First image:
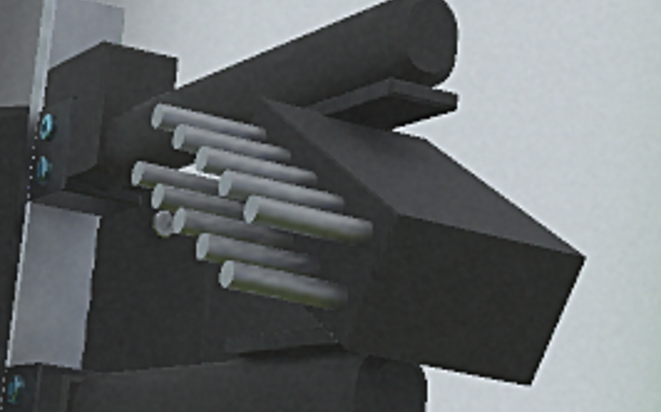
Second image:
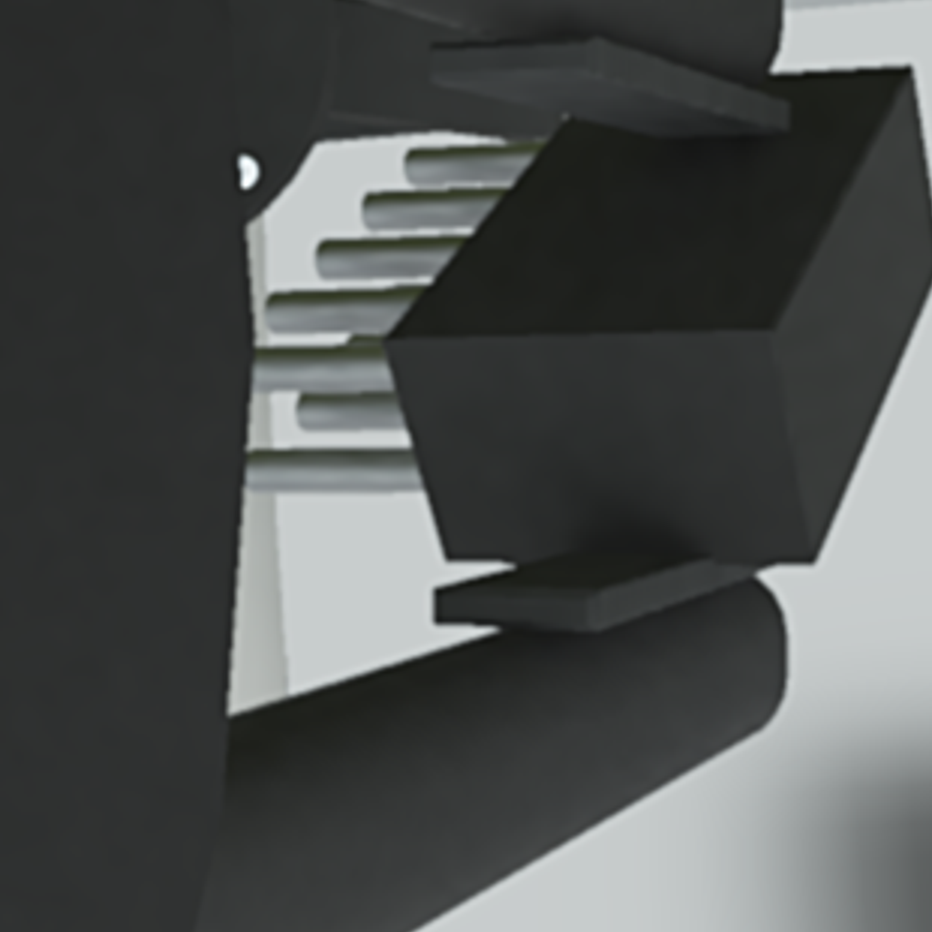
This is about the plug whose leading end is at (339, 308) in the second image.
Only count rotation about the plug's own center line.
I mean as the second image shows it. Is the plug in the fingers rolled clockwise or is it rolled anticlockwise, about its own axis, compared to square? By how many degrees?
anticlockwise, 29 degrees
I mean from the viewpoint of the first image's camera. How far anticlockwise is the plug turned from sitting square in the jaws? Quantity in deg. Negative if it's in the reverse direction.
-29
